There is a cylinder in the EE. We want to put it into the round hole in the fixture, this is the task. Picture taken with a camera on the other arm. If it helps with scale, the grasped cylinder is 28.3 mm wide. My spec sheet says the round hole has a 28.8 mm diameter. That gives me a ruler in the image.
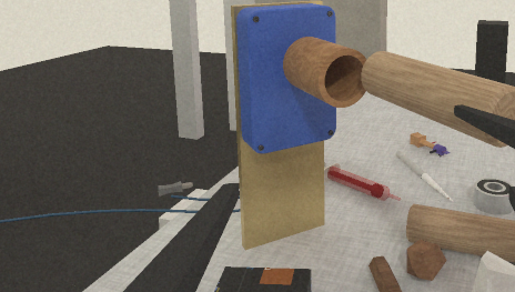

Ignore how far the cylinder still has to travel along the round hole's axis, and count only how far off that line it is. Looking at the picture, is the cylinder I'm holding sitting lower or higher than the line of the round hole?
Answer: higher

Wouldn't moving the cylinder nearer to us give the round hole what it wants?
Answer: Yes

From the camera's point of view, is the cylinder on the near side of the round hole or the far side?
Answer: The far side.

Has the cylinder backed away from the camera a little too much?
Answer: Yes
